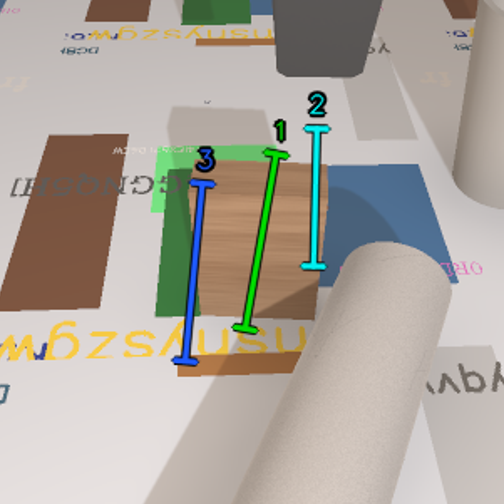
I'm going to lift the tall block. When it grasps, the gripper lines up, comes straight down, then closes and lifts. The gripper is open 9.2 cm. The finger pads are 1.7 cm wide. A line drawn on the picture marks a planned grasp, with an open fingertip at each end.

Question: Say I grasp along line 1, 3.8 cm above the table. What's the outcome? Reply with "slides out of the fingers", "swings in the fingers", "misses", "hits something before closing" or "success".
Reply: success
